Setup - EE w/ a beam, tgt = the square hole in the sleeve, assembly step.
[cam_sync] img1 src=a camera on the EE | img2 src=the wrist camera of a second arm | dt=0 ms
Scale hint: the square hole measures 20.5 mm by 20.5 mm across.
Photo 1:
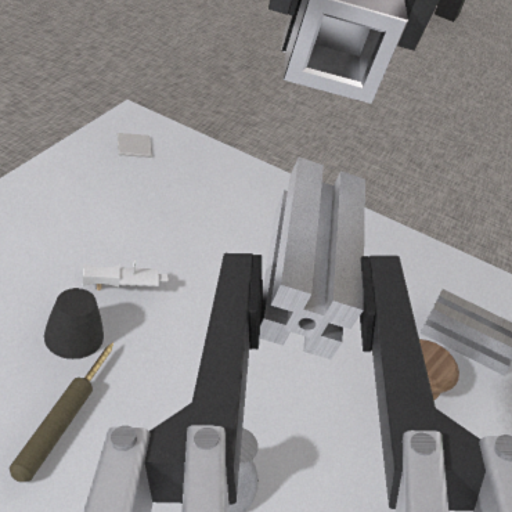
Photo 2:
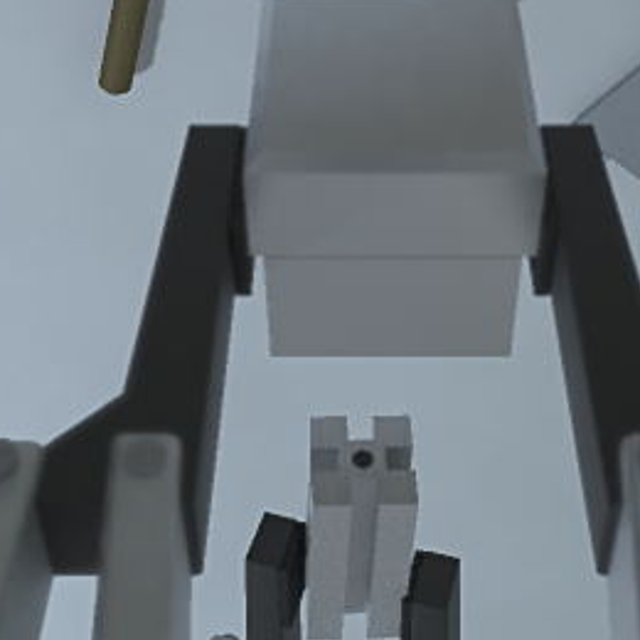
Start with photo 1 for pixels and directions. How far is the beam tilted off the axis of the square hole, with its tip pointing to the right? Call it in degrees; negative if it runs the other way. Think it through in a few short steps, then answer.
Tip at [319, 194]
30 mm back along its center line: [312, 266]
If it were straight, that would be at [317, 268]
The difference has a component of 5.0 px to the left
At about 3.89 px/mm, that's 5.0 / 3.89 = 1.3 mm
Its back end leans asin(1.3 / 30) = 2° that way, so its tip points to the right
Final answer: 2
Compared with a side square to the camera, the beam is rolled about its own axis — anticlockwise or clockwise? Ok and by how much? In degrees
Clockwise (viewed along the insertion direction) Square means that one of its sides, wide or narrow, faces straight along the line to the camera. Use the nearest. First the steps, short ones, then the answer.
Across its tip, its midline runs from [286, 183] to [351, 204]
Square to the camera, that would run from [285, 190] to [354, 197]
So it's rolled about 17° clockwise
Final answer: clockwise, 17°
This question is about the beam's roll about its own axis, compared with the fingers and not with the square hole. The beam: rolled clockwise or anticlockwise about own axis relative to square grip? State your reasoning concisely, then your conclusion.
Across its tip, its midline runs from [286, 183] to [351, 204]
Square in the fingers, that would run from [285, 192] to [354, 196]
So it's rolled about 19° clockwise
Final answer: clockwise
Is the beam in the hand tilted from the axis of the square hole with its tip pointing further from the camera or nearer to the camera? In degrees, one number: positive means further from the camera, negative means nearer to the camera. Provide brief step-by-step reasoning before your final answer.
Tip at [319, 194]
30 mm back along its center line: [312, 266]
If it were straight, that would be at [317, 268]
The difference has a component of 2.0 px nearer to the camera
At about 2.72 px/mm, that's 2.0 / 2.72 = 0.7 mm
Its back end leans asin(0.7 / 30) = 1° that way, so its tip points further from the camera
Final answer: 1
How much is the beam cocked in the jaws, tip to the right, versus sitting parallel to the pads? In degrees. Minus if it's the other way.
4
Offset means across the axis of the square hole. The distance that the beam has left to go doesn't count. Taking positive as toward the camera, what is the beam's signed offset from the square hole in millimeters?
-9.3 mm
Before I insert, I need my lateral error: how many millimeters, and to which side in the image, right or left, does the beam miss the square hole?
7.3 mm, left
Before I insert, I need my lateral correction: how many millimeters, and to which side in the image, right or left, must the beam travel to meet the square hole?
7.3 mm, right
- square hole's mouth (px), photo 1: [343, 51]
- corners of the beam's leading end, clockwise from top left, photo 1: [298, 156], [365, 179], [338, 228], [276, 208]
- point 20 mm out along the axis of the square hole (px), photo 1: [343, 81]
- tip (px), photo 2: [362, 459]
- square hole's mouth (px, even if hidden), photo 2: [388, 269]
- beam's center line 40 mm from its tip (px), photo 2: [353, 570]
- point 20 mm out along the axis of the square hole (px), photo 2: [387, 352]
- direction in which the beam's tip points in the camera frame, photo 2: [0.05, -0.78, -0.62]
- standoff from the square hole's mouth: 66.1 mm
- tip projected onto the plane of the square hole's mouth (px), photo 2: [362, 217]
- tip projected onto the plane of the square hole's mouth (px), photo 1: [322, 75]
